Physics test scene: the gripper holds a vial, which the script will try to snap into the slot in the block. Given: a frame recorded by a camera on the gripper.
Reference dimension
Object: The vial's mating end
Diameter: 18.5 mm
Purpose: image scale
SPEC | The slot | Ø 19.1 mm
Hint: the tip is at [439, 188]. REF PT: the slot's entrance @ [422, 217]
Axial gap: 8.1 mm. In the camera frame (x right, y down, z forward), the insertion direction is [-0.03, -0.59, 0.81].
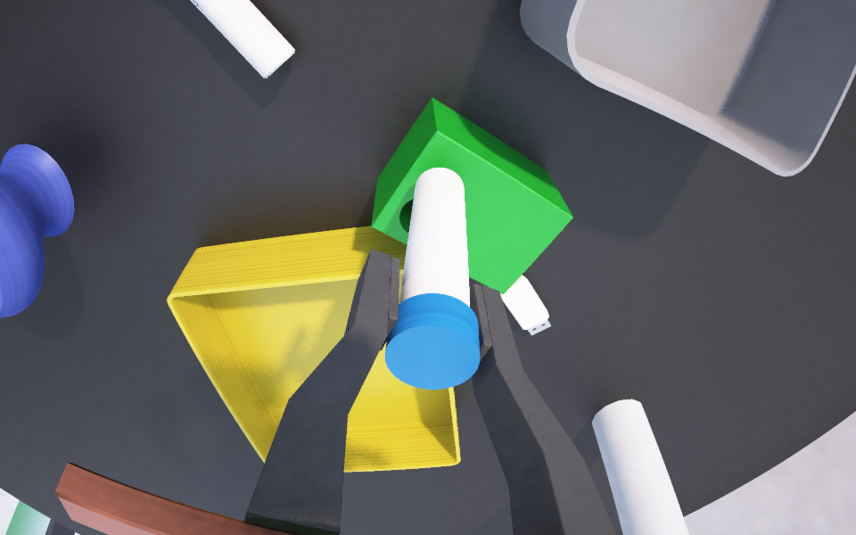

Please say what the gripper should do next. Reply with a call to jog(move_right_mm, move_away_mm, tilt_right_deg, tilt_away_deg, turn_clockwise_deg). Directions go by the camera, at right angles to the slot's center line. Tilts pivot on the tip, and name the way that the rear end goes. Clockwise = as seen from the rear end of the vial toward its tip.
jog(-7.6, 16.9, 4, 0, 0)
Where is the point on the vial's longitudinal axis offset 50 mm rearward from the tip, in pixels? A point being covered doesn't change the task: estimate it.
[436, 266]
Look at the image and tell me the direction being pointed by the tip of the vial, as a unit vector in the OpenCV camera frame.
[0.04, -0.59, 0.81]
